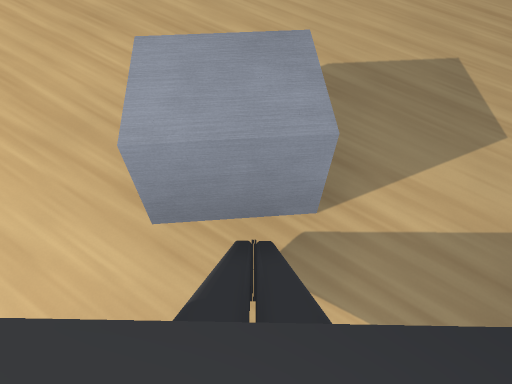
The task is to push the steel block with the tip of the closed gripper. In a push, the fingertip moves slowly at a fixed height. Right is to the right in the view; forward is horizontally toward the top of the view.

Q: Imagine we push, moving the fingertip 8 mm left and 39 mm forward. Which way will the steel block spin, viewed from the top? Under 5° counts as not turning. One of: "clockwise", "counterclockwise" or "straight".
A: straight

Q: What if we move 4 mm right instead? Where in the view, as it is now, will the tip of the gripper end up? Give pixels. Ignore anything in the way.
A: (264, 256)

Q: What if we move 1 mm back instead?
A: (253, 258)

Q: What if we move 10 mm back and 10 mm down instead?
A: (253, 289)

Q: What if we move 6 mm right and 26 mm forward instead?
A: (266, 202)
